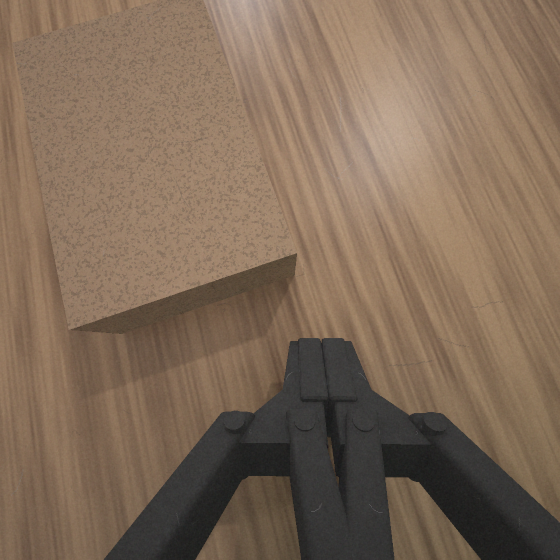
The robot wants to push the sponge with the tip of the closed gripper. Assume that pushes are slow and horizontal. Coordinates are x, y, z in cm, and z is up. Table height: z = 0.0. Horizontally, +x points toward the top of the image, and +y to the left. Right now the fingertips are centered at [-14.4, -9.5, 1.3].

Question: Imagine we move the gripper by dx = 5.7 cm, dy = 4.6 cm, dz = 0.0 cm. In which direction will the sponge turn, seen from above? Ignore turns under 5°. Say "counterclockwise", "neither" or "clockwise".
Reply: neither

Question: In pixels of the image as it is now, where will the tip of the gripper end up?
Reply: [181, 186]
